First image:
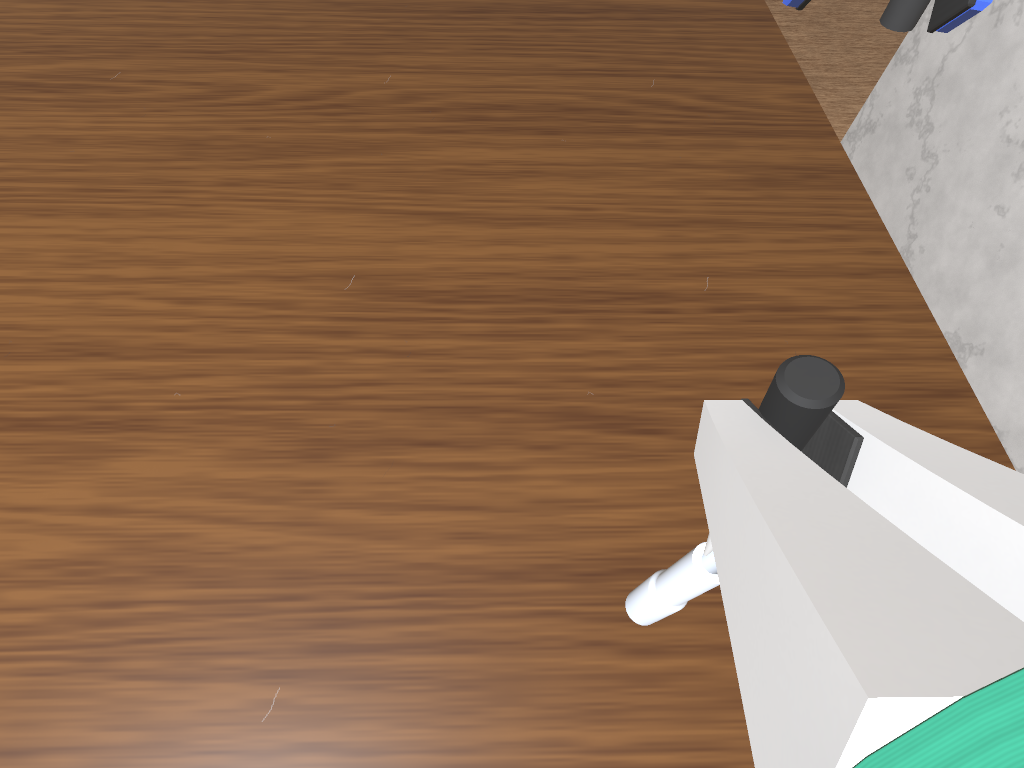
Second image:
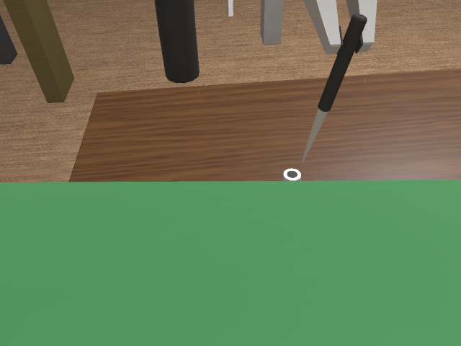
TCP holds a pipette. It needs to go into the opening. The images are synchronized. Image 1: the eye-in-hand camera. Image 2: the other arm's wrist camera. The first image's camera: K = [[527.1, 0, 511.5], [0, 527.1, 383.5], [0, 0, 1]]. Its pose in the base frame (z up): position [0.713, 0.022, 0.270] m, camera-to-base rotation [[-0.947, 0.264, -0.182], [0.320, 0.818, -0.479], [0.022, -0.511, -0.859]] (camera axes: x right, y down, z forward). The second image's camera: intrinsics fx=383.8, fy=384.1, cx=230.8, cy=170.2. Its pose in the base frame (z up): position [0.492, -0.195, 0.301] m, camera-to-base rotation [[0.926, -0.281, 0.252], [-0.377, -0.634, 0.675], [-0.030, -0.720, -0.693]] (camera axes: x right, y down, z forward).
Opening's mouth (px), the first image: (713, 562)
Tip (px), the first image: (705, 553)
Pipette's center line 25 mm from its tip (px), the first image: (716, 536)
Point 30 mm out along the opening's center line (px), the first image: (745, 541)
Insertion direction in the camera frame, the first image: [-0.02, 0.51, 0.86]
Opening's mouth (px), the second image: (292, 174)
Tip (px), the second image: (302, 161)
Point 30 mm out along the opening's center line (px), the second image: (295, 147)
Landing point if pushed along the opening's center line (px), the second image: (300, 173)
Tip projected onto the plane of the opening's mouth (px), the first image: (693, 562)

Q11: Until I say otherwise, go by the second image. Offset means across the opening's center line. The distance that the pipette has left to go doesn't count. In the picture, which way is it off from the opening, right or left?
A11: right

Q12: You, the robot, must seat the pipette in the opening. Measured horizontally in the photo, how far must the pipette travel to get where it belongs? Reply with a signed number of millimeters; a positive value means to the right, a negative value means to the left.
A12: -7.3 mm

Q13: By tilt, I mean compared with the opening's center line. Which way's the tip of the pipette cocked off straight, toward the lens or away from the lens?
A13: Toward

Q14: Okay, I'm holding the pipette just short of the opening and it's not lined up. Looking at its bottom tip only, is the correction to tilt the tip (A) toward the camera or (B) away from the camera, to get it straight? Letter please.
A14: B

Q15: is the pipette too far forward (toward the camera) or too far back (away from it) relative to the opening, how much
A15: too far back, 2.1 mm

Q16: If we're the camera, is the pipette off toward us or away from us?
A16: away from us

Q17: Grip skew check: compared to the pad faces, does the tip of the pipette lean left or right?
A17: Left

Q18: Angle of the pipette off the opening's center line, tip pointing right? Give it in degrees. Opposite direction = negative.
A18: -11.1

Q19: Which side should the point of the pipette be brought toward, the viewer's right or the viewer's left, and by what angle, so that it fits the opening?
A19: The viewer's right, 11.1°

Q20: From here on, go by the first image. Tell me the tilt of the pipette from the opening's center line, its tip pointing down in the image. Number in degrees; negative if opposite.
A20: -0.6

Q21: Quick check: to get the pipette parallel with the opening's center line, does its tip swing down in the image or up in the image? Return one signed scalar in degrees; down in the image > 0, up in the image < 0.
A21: 0.6

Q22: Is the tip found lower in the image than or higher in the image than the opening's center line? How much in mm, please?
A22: 0.1 mm lower
